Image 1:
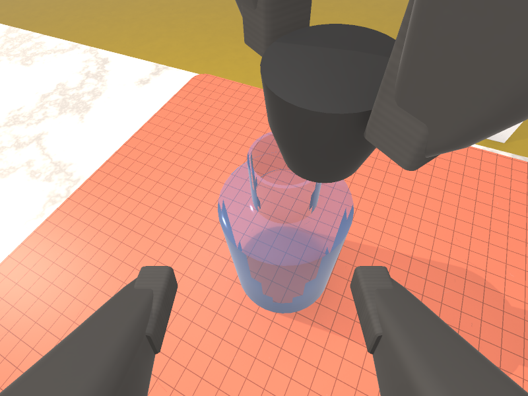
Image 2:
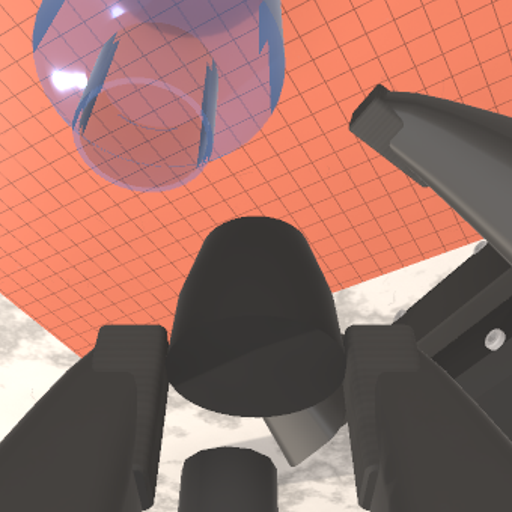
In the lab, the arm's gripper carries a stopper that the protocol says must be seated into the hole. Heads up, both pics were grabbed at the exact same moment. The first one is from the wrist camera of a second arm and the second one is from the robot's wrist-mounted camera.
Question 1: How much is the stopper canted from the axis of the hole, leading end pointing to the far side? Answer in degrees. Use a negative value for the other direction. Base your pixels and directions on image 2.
-1

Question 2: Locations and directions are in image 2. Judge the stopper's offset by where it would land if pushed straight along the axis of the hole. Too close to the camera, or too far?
Too far.
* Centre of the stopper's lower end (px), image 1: (322, 151)
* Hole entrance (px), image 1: (286, 156)
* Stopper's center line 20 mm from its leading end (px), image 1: (332, 82)
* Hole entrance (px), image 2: (143, 138)
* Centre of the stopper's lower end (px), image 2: (255, 255)
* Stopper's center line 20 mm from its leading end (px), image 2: (255, 347)
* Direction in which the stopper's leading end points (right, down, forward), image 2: [0.00, -0.65, 0.76]
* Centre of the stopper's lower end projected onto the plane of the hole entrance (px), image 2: (255, 163)
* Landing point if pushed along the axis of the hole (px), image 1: (312, 208)
